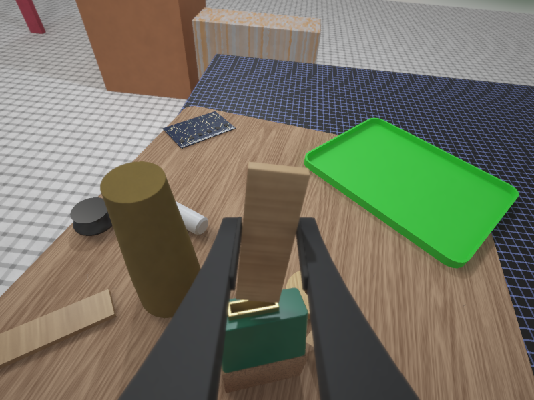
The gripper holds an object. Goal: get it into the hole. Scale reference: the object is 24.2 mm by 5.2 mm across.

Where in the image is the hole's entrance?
[252, 304]
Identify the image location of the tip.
[257, 297]
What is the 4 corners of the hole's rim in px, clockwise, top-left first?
[229, 304], [273, 296], [276, 305], [230, 313]
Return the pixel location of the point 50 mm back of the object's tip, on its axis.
[268, 233]
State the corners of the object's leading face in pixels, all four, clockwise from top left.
[236, 291], [278, 295], [278, 303], [235, 299]
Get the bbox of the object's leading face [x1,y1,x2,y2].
[235, 291, 278, 303]
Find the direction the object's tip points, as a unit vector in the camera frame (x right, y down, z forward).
[-0.12, 0.78, 0.61]
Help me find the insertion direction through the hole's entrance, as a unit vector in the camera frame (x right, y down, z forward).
[0.01, 0.88, 0.48]
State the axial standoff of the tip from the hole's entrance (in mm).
7.8 mm
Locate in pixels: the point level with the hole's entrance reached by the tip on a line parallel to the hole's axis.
[257, 307]
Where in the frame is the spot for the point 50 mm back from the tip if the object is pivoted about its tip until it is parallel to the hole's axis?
[254, 222]
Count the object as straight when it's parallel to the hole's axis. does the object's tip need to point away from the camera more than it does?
no
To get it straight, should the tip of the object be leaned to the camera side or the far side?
Lean it 10° to the camera side.
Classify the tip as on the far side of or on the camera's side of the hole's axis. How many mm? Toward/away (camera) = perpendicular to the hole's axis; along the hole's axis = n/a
camera's side, 2.2 mm
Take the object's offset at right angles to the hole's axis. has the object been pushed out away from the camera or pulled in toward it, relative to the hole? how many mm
pulled in toward the camera, 2.2 mm
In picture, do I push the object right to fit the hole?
No
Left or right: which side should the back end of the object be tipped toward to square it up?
Left
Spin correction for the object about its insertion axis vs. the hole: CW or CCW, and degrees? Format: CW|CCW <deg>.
CCW 13
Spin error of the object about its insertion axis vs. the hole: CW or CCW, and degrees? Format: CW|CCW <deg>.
CW 13
